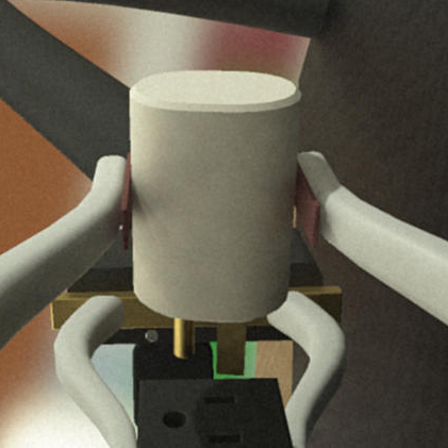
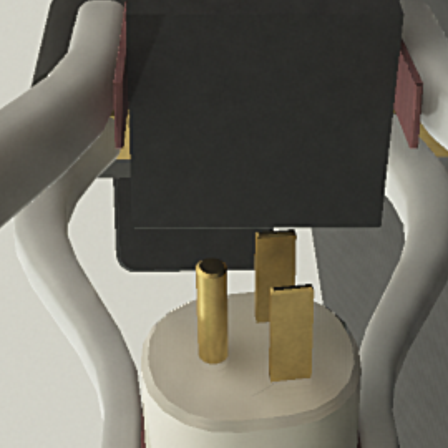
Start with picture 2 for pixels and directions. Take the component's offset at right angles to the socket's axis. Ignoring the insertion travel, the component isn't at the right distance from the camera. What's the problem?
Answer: It's too close to the camera.
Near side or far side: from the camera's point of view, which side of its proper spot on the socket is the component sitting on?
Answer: Near side
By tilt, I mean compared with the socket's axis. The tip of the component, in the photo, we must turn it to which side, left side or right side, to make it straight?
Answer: right
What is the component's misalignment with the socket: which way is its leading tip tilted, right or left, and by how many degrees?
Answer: Left, 2 degrees
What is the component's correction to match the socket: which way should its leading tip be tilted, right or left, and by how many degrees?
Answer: Right, 2 degrees
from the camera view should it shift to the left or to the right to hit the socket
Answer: to the left
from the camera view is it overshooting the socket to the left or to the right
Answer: to the right
